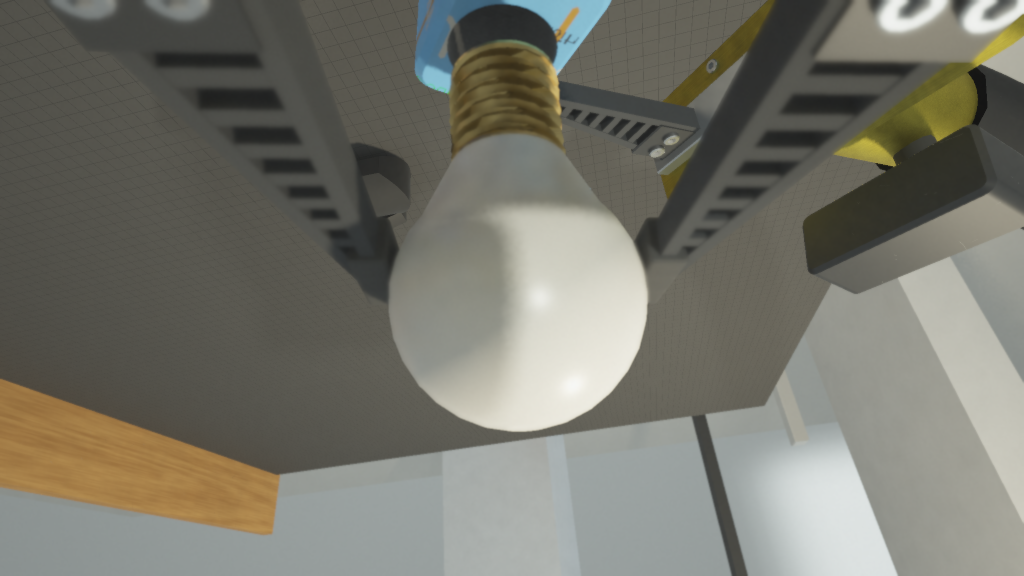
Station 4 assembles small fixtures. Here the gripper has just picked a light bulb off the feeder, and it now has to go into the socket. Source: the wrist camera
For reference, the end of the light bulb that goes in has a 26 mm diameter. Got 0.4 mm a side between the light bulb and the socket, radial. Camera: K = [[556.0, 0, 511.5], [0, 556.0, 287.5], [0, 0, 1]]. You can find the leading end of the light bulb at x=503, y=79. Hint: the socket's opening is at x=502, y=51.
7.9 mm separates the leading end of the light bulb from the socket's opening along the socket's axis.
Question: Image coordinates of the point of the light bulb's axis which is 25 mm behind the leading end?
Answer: x=508, y=167
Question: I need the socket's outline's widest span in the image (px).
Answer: 111
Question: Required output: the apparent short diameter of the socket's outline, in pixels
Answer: 86
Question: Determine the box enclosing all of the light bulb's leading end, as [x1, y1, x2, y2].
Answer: [453, 40, 551, 112]
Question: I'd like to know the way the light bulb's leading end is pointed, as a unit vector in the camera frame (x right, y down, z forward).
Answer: [-0.06, -0.92, 0.38]
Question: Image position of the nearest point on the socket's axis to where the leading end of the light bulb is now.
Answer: x=502, y=76
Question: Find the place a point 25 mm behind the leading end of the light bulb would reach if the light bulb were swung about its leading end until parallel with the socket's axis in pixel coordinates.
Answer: x=504, y=167
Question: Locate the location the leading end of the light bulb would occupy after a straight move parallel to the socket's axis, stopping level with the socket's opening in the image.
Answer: x=502, y=53
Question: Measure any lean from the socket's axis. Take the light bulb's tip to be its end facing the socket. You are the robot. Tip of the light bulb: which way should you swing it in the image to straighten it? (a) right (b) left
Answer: a
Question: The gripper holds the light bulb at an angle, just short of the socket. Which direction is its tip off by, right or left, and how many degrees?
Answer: Left, 2 degrees
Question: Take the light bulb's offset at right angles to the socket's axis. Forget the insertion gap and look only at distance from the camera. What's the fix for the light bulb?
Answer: Move it toward the camera.
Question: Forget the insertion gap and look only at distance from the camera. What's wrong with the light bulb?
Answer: Too far from the camera.
